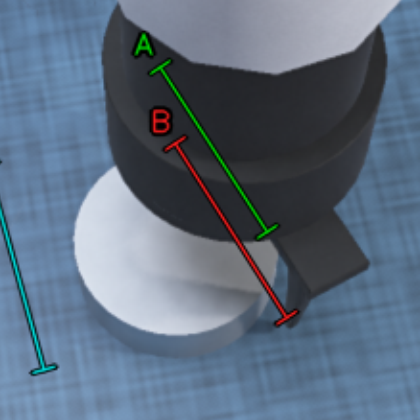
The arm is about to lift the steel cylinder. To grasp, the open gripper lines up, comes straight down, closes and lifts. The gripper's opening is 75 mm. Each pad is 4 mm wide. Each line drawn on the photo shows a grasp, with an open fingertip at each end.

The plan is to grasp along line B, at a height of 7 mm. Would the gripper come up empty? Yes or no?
Yes
